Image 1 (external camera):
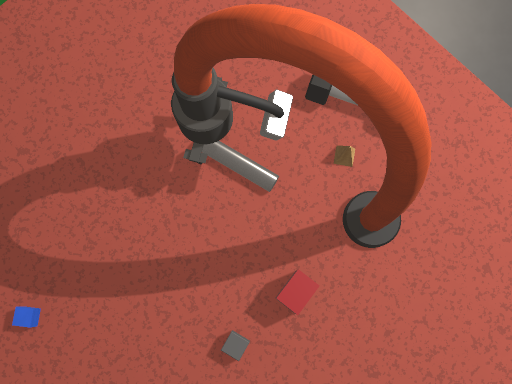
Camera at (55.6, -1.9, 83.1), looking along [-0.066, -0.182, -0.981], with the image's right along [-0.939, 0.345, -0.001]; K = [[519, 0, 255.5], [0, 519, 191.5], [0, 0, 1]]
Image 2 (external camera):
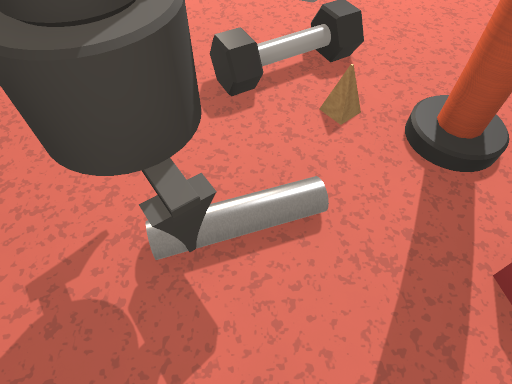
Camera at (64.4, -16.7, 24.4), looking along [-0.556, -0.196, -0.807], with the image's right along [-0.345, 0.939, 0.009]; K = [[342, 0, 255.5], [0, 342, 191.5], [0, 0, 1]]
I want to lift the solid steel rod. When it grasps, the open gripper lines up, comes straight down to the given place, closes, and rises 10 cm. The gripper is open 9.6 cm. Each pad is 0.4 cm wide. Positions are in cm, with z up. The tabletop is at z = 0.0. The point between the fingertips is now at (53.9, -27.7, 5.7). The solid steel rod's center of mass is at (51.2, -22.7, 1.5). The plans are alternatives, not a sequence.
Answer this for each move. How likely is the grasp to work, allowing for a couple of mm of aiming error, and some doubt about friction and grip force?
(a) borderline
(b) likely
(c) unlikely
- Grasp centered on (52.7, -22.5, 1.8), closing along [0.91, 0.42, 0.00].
a
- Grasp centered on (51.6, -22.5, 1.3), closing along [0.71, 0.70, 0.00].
b
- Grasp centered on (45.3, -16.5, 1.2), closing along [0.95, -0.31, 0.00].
c
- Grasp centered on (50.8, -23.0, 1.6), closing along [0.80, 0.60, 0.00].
b
